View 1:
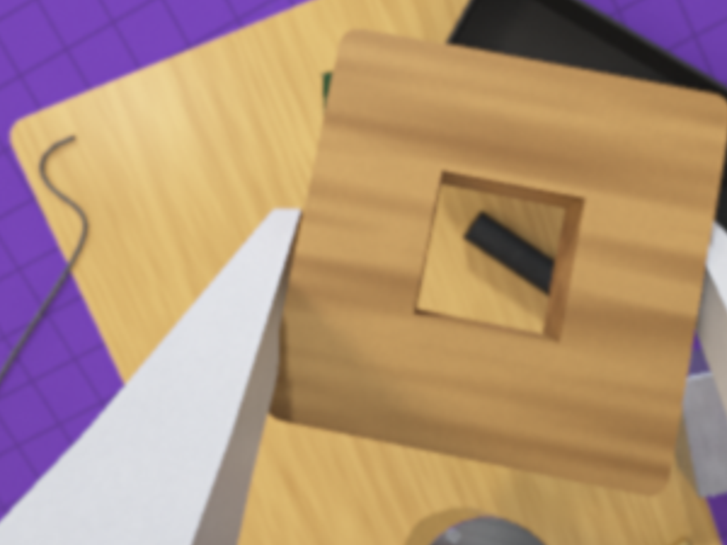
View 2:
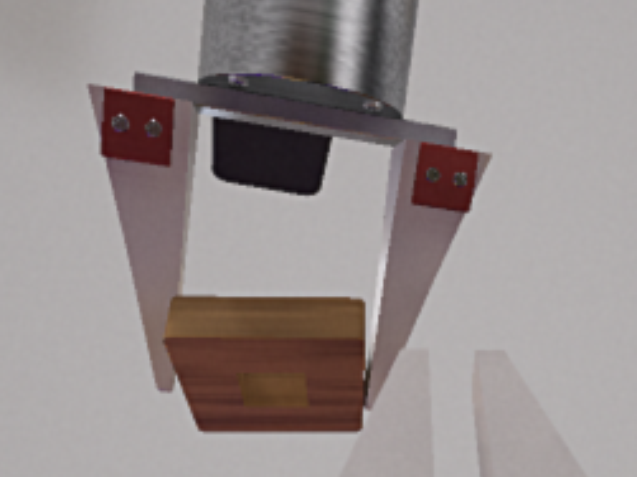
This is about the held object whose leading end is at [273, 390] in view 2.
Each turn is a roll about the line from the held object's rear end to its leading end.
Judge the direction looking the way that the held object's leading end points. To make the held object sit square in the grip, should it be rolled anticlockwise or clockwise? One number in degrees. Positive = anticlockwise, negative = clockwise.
10
